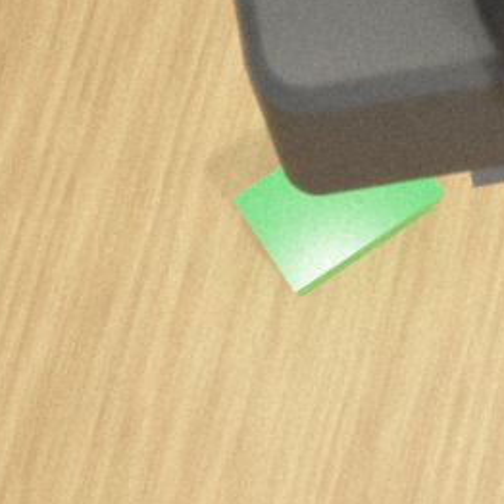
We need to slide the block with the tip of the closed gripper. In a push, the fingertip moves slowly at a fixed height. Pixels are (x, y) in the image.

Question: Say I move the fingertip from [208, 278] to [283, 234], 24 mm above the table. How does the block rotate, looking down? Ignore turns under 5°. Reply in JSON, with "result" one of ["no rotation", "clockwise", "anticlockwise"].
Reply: {"result": "no rotation"}
